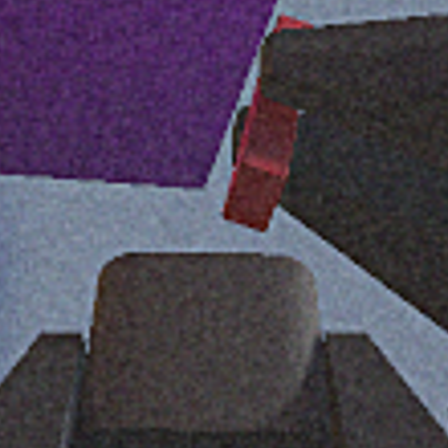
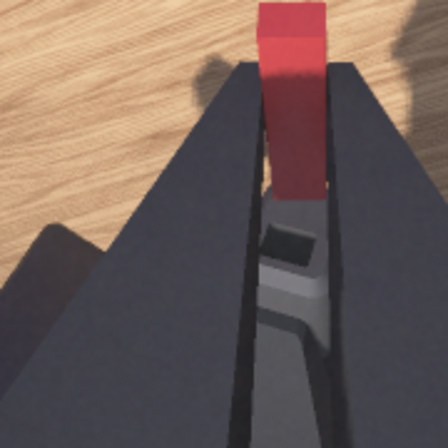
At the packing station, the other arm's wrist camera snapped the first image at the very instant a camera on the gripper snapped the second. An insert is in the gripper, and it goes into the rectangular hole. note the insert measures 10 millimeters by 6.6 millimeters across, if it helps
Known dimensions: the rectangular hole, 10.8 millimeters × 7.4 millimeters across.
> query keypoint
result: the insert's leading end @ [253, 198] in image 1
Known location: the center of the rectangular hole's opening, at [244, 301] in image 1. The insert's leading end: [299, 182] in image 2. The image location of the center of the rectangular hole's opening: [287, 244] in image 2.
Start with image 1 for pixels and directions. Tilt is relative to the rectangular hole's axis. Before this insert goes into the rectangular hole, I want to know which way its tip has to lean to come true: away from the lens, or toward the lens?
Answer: Away from the lens
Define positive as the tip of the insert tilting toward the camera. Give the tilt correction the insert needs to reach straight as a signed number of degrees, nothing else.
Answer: -4
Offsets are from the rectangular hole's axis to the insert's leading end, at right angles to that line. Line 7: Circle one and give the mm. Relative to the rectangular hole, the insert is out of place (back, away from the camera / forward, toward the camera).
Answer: Back, away from the camera, 4.0 mm
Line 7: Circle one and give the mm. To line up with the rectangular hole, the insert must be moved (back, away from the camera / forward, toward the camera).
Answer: Forward, toward the camera, 4.0 mm
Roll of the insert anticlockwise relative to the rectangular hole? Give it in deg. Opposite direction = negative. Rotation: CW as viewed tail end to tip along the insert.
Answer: 16
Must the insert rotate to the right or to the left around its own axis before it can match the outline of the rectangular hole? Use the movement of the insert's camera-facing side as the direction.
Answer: Left
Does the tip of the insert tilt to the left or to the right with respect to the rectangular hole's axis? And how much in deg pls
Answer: 9° left
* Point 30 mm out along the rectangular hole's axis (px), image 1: [241, 145]
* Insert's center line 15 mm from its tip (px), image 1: [266, 139]
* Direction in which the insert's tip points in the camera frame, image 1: [-0.17, 0.45, -0.88]
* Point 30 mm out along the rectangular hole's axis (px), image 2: [280, 146]
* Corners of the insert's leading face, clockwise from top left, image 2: [273, 165], [325, 165], [326, 199], [272, 200]
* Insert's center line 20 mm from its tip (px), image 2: [296, 122]
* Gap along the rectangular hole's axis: 23.3 mm
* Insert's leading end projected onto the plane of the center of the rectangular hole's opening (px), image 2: [303, 256]
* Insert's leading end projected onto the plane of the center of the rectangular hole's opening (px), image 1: [257, 326]
